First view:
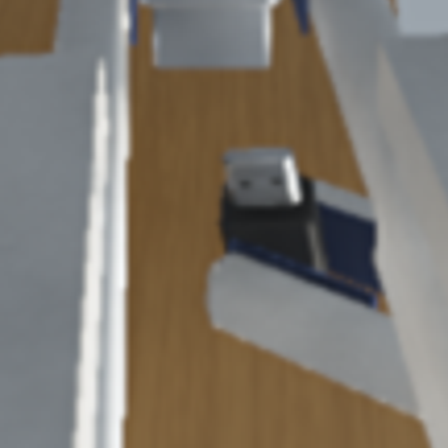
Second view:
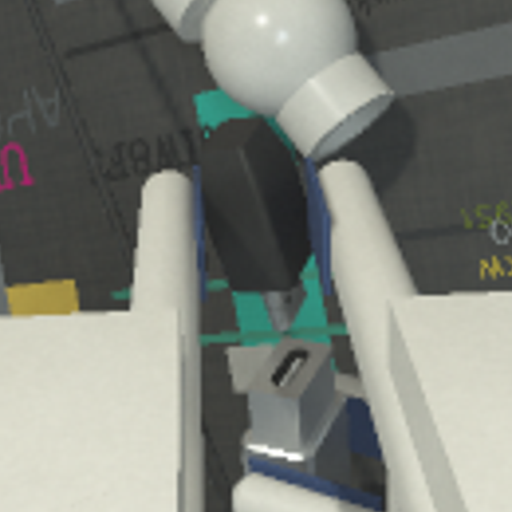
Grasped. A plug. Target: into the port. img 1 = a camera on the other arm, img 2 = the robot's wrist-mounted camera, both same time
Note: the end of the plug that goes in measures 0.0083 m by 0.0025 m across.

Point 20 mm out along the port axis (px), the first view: (220, 200)
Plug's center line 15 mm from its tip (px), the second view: (257, 211)
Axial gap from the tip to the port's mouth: 11.8 mm

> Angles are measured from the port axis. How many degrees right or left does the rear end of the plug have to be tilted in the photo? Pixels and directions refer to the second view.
11° right.

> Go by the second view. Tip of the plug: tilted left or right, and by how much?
Right by 11°
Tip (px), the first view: (256, 154)
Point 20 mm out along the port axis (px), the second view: (279, 233)

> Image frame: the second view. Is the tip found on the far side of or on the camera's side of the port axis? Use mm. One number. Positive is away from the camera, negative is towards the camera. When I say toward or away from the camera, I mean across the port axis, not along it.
-5.4

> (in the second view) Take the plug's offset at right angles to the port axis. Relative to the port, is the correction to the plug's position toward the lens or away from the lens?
Away from the lens
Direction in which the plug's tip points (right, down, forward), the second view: [0.33, 0.84, 0.43]
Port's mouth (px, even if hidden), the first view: (213, 53)
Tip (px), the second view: (290, 312)
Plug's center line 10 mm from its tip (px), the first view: (269, 218)
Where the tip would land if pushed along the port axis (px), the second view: (296, 390)
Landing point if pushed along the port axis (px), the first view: (253, 63)

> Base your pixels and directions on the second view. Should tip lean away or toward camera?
toward

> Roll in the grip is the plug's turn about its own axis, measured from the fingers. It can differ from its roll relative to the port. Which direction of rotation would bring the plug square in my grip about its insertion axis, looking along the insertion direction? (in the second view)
Counterclockwise

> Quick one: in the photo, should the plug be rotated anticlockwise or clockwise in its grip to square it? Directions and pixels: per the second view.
It should be rotated anticlockwise in its grip.
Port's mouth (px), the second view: (290, 366)

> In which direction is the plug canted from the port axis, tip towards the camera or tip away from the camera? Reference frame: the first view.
Towards

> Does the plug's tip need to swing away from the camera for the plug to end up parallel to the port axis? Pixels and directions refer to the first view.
Yes
